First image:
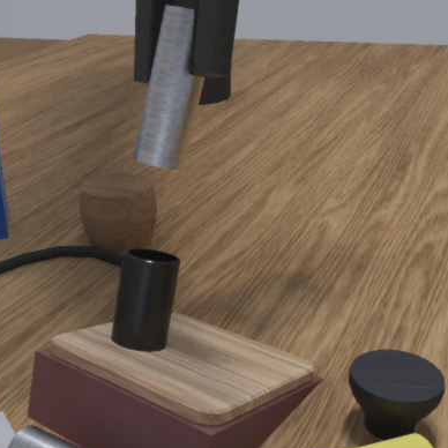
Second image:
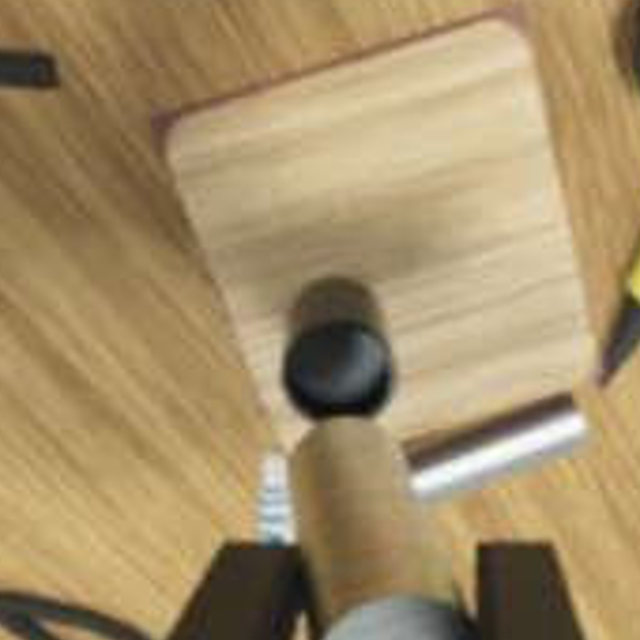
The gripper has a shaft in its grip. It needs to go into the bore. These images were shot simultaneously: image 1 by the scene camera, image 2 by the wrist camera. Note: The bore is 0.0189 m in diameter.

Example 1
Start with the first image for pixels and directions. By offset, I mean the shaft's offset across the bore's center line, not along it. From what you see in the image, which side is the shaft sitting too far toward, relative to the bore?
The left

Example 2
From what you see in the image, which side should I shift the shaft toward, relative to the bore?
The right

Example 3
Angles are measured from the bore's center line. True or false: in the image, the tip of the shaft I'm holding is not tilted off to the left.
False

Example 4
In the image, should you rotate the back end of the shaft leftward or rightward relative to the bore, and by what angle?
Leftward, 3°

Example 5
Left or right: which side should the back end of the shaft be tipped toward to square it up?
Left

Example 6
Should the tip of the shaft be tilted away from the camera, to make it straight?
No

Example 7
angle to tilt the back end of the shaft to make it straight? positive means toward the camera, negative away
-3°

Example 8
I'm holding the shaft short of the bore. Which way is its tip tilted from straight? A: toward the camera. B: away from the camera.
B

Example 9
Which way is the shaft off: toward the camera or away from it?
Toward the camera, 2.5 mm.

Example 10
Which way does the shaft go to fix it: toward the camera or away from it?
Away from the camera, 2.5 mm.

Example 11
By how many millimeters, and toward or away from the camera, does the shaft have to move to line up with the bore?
2.5 mm away from the camera.
